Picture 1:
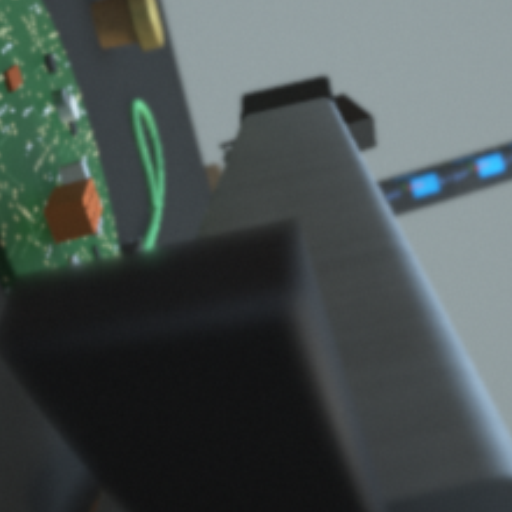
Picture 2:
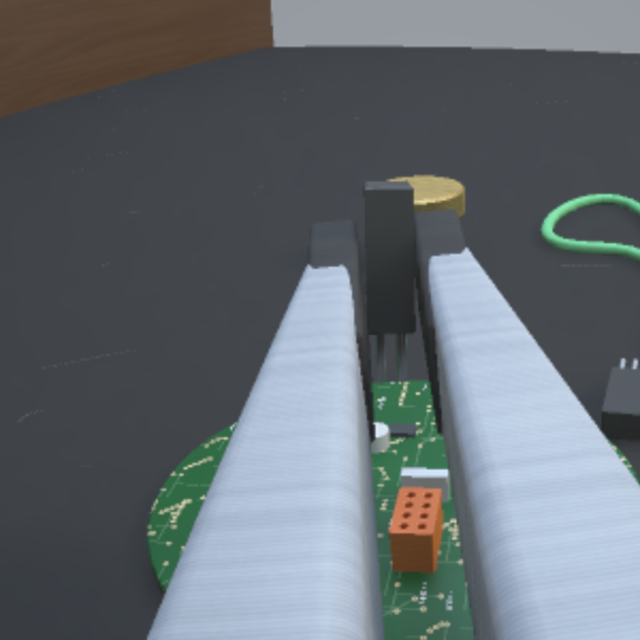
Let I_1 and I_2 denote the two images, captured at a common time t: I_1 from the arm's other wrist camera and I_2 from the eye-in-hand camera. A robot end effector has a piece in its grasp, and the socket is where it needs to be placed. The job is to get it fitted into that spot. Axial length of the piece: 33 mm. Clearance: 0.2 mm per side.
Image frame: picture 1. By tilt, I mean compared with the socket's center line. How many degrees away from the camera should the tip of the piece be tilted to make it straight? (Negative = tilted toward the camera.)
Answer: 11°
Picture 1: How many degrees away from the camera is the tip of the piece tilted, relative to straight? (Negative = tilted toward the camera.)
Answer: -11°
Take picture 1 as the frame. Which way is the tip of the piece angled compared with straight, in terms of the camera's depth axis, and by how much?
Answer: Toward the camera, 11°
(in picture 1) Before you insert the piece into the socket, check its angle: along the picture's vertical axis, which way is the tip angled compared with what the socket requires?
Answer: Down
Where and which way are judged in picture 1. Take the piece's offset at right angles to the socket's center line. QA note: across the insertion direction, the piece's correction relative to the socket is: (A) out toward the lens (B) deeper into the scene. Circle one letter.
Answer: B
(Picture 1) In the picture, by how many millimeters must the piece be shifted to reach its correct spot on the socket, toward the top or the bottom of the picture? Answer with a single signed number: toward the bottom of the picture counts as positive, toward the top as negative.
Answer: +0.7 mm
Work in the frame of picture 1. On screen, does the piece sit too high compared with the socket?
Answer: Yes
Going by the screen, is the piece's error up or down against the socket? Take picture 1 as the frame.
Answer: The error is up on the screen.
